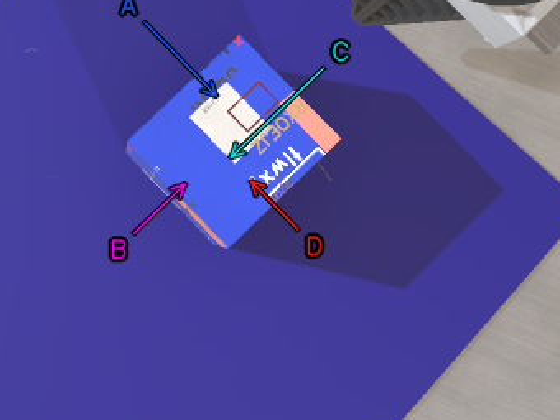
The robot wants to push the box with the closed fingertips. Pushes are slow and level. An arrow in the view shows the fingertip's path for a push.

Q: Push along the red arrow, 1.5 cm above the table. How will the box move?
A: It slides along with almost no turn.
